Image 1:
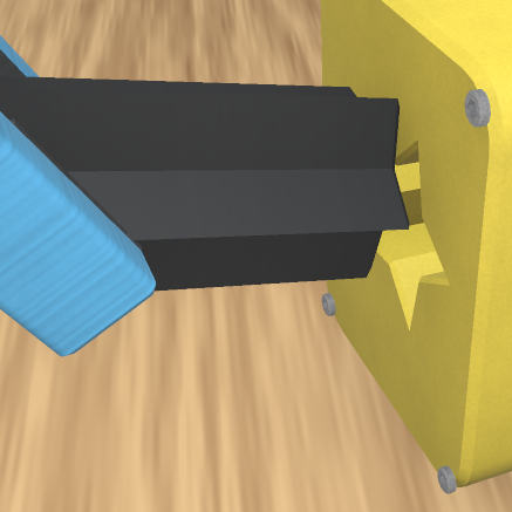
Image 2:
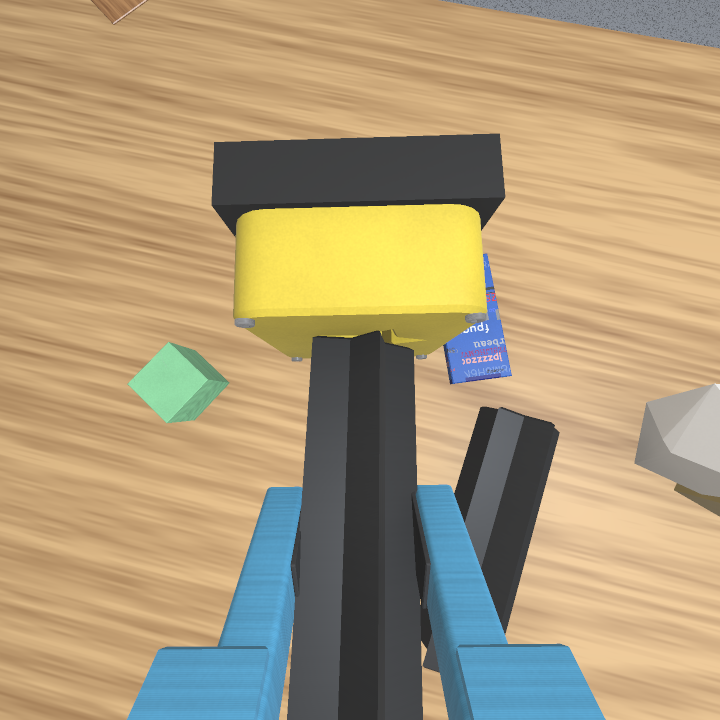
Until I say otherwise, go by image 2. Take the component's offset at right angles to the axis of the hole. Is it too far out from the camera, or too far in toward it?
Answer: Too far in toward the camera, 9.4 mm.
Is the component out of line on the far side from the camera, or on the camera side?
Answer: On the camera side, 9.4 mm.
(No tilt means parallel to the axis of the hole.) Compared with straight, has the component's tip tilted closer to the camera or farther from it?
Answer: Farther from the camera.
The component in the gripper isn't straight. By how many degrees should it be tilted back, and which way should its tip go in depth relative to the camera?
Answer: 9°, tip toward the camera
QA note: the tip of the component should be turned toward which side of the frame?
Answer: Left
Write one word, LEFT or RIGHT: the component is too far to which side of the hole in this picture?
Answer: LEFT
